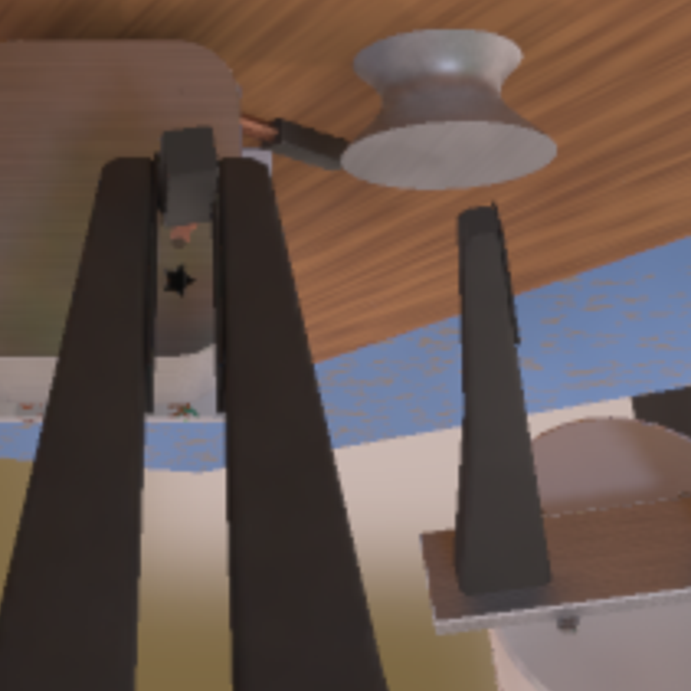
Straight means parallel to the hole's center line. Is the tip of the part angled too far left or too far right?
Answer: Too far left

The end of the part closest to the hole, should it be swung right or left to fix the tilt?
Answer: It should be swung right.

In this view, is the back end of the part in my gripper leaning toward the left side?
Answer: No

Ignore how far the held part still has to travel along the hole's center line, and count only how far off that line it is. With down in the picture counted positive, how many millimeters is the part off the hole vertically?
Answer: -2.5 mm

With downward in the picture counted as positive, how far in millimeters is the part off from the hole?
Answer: -2.5 mm

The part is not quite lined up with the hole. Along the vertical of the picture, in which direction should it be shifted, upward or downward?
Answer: Downward
